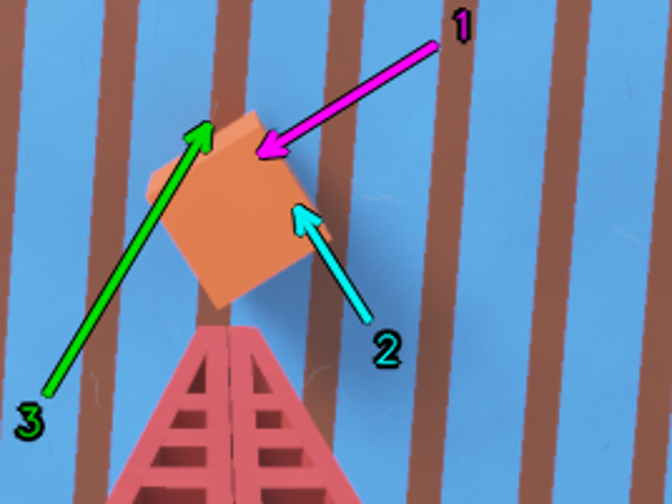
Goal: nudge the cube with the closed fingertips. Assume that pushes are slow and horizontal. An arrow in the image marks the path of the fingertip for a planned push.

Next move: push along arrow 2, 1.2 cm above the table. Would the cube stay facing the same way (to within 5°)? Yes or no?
No

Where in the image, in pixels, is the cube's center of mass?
(236, 204)

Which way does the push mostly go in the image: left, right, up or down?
up

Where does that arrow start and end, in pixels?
From (367, 319) to (298, 209)
